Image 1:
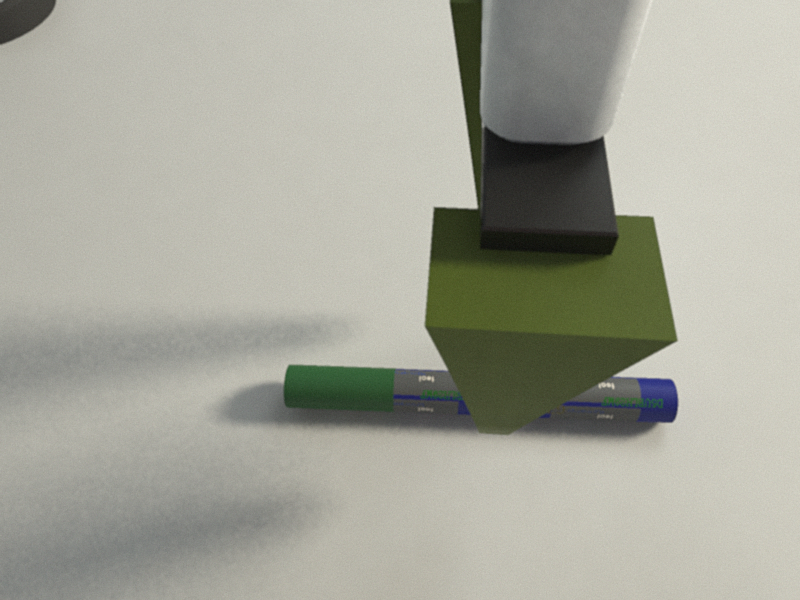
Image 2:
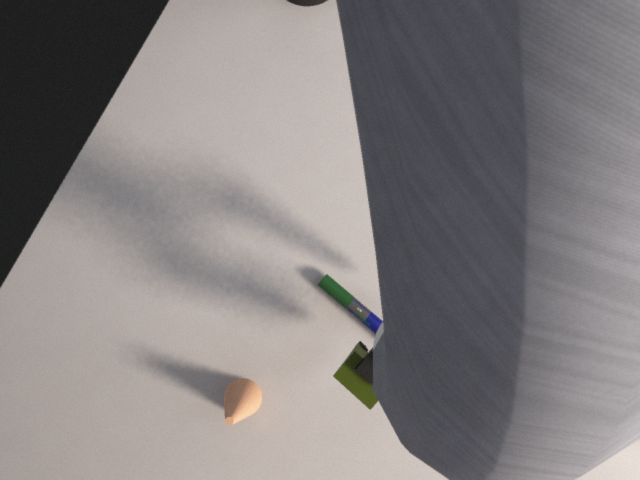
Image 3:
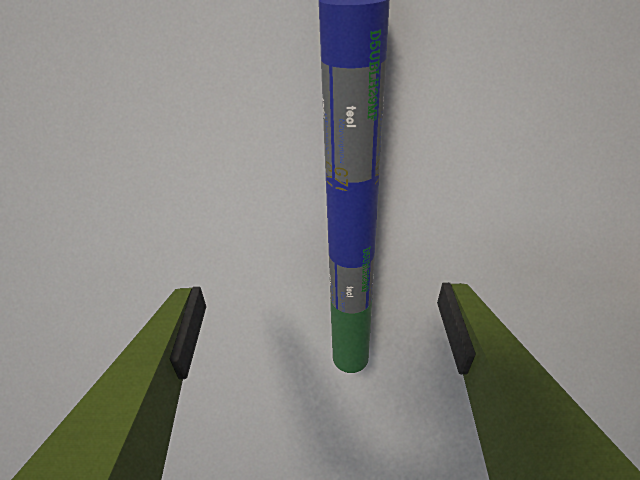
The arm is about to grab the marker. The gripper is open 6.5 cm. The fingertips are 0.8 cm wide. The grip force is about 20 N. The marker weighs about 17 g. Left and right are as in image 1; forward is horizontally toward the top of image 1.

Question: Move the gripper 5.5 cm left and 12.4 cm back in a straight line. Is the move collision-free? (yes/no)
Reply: no
